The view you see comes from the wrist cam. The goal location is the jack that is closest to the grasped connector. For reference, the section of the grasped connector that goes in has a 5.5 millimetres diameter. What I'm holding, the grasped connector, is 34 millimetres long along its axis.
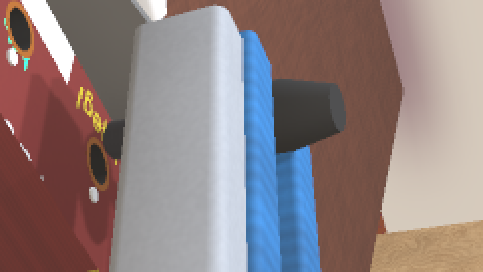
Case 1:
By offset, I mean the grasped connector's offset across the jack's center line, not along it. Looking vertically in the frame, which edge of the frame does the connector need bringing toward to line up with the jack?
The bottom edge
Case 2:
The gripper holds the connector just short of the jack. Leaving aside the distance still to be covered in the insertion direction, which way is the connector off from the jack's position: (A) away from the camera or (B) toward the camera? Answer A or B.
A
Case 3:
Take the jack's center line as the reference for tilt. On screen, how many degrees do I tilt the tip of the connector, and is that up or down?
5.7°, down
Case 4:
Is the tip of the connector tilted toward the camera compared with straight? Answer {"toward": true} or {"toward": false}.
{"toward": false}
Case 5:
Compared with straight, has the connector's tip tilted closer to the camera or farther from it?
Farther from the camera.
